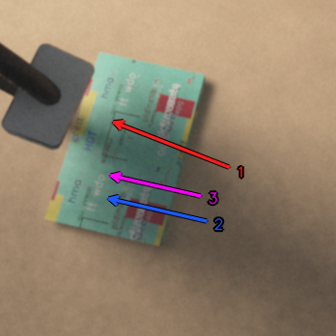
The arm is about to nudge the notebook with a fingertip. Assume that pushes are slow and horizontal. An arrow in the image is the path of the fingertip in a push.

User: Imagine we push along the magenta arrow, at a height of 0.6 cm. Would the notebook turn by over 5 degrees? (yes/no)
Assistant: yes
